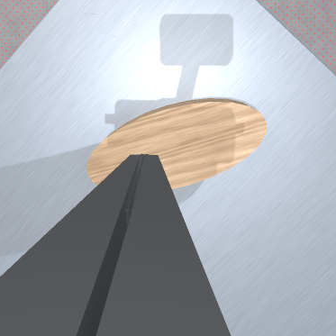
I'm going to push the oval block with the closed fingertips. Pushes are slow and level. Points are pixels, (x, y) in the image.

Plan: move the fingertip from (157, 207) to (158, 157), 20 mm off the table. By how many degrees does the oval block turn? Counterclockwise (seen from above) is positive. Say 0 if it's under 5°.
-13
